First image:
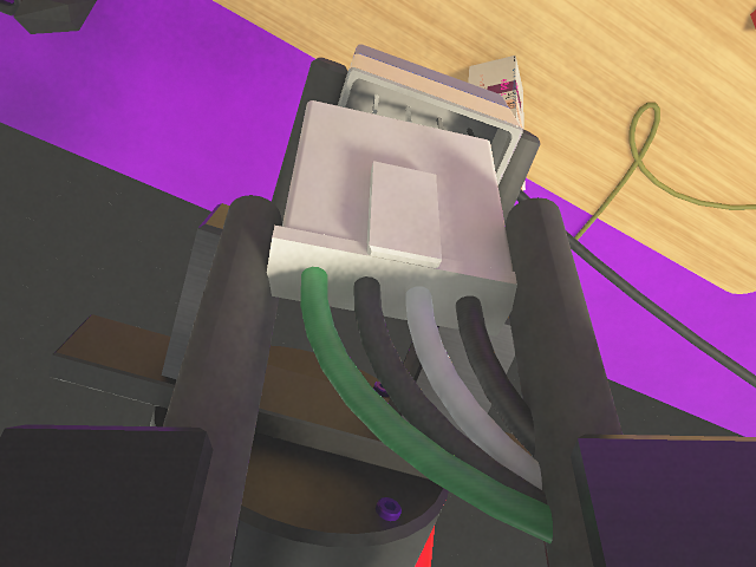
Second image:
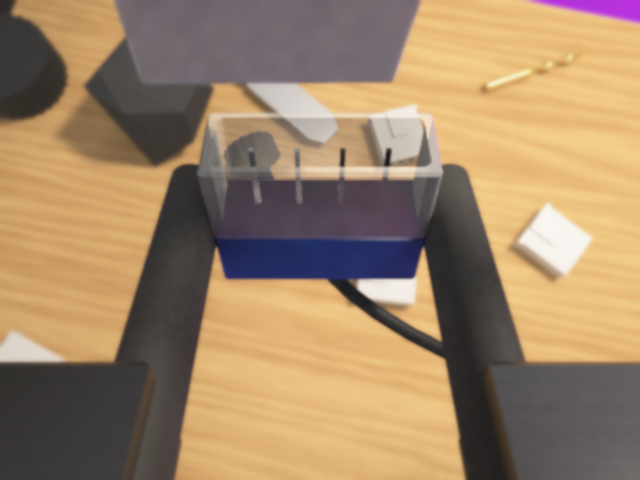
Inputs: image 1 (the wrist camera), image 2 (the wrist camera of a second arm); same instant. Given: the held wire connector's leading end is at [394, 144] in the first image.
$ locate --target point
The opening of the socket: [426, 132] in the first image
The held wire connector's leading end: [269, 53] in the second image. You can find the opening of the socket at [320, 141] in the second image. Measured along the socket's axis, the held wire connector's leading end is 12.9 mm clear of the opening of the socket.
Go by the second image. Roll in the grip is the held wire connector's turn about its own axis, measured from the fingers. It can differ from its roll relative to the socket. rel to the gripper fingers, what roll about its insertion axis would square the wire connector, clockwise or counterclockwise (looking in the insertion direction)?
counterclockwise
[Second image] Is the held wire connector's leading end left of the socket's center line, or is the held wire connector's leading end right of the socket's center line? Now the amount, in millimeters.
Left, 5.5 mm
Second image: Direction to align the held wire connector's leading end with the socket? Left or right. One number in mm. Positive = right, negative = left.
+5.5
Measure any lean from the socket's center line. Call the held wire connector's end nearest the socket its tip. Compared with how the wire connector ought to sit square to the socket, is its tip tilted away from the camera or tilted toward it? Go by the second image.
Away from the camera
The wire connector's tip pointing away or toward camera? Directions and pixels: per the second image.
away
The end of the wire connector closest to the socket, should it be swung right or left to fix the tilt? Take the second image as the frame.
It should be swung right.
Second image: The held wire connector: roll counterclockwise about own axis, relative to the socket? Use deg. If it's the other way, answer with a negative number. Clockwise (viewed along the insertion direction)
+5
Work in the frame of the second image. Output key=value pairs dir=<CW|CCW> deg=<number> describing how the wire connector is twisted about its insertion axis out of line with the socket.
dir=CCW deg=5
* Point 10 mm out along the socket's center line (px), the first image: [428, 150]
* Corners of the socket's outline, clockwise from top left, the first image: [354, 76], [514, 133], [491, 183], [337, 130]
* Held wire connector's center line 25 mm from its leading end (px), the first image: [393, 261]
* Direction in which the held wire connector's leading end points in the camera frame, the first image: [0.02, -0.71, 0.70]
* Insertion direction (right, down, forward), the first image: [0.03, -0.49, 0.87]
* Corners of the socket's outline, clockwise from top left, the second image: [216, 117], [423, 117], [432, 167], [207, 167]
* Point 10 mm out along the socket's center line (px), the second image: [320, 75]
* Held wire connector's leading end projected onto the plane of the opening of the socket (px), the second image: [277, 141]
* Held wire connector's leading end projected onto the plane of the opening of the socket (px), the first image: [394, 121]
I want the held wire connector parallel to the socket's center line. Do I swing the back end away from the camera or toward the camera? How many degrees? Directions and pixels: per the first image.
Toward, 16°
